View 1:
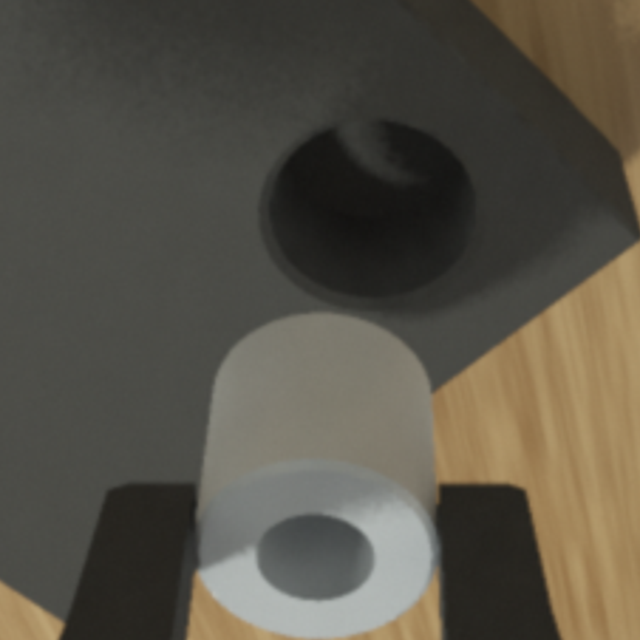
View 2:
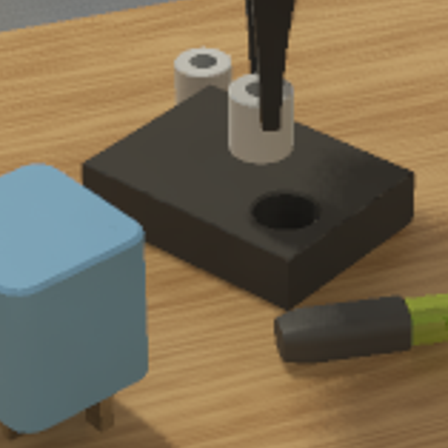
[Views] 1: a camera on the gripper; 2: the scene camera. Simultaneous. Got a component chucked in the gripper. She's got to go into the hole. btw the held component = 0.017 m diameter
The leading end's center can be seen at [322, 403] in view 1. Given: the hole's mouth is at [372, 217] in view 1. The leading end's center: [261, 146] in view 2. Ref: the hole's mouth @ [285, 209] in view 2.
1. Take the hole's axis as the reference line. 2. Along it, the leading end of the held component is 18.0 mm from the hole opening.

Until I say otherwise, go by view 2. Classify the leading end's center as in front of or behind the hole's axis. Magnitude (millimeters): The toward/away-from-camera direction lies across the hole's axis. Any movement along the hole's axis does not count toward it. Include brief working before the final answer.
View 2: leading end at [261, 146], hole at [285, 209]
View 1: leading end at [322, 403], hole at [372, 217]
Let g be the gap along the axis, d the offset away from view 2's camera, and s the offset to the right in view 2
s ≈ -6.6 mm
In view 2 it looks 16.7 mm out along the axis: 0.83 g + 0.55 d = 16.7
In view 1 it looks -3.9 mm across the axis (right is positive): -0.99 d + 0.12 s = -3.9
Solving: g = 18.0 mm, d = 3.1 mm
Final answer: behind, 3.1 mm

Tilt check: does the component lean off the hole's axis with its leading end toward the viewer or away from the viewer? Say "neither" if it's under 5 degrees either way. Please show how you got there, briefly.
Leading end at [261, 146]
10 mm back along its center line: [261, 113]
If it were straight, that would be at [261, 113]
The difference has a component of 0.0 px away from the viewer
At about 2.0 px/mm, that's 0.0 / 2.0 = 0.0 mm
Its rear end leans asin(0.0 / 10) = 0° that way
Final answer: neither
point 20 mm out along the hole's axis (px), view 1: [372, 353]
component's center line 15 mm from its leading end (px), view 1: [316, 534]
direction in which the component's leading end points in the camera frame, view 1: [0.00, -0.70, 0.72]
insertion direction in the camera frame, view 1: [0.00, -0.70, 0.72]
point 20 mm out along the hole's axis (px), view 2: [286, 146]
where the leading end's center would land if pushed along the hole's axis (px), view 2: [261, 203]
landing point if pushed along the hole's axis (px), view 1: [328, 278]
